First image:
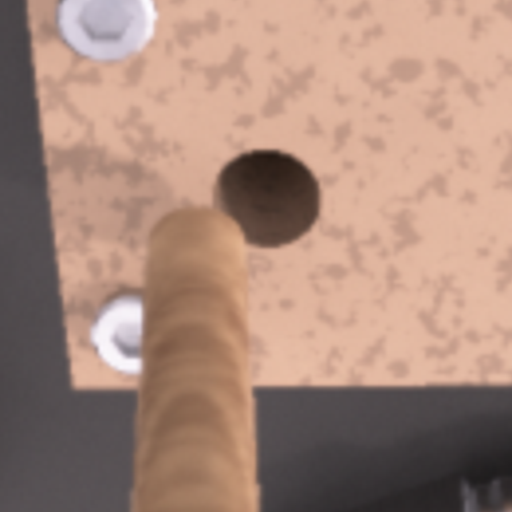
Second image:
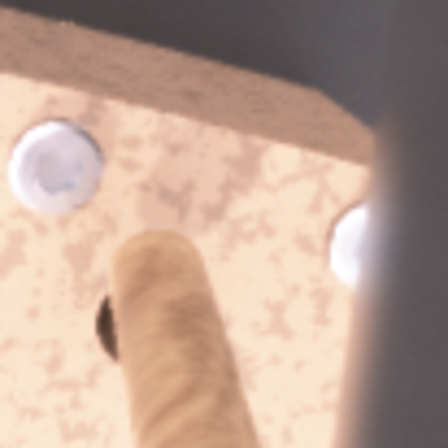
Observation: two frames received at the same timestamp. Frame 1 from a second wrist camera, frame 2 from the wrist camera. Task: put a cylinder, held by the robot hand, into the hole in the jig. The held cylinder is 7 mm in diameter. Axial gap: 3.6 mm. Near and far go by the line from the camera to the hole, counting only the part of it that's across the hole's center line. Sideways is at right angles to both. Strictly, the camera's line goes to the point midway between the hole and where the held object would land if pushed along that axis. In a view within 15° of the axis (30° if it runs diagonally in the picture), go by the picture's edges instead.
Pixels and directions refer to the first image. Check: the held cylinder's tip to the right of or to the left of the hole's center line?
Left

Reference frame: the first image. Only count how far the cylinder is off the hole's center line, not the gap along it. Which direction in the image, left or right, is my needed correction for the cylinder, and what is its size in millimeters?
Right, 4.6 mm

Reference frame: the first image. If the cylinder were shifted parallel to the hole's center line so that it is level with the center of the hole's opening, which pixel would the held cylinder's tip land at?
(199, 222)

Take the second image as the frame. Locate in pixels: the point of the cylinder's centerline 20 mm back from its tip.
(184, 393)

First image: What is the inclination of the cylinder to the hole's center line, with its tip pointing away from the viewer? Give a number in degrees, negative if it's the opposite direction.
-6

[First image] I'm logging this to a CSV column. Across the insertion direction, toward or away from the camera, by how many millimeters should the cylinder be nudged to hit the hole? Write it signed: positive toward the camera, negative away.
2.5

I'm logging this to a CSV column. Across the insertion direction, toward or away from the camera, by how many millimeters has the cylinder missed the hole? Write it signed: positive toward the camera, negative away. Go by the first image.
-2.5

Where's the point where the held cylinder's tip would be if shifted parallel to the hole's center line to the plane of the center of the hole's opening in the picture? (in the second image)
(145, 256)

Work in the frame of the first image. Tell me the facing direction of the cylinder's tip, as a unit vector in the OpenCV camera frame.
[0.00, -0.68, 0.73]

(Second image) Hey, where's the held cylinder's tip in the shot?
(156, 272)

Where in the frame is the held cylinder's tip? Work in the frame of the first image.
(195, 244)

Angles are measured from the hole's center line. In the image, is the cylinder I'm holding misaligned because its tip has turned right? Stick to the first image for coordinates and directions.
No

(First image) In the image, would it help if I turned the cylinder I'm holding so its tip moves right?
Yes

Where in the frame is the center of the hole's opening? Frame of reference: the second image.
(147, 321)

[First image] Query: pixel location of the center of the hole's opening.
(266, 199)

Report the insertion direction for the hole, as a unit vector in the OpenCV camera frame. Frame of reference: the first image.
[0.07, -0.59, 0.80]

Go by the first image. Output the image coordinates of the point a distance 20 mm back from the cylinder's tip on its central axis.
(195, 426)

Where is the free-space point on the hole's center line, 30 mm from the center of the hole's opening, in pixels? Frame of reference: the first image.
(246, 428)

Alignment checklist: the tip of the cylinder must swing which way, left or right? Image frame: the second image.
left

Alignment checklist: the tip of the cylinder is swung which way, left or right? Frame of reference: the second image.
right

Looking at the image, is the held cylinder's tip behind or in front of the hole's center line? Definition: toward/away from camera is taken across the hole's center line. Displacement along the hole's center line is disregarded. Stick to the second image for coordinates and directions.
In front
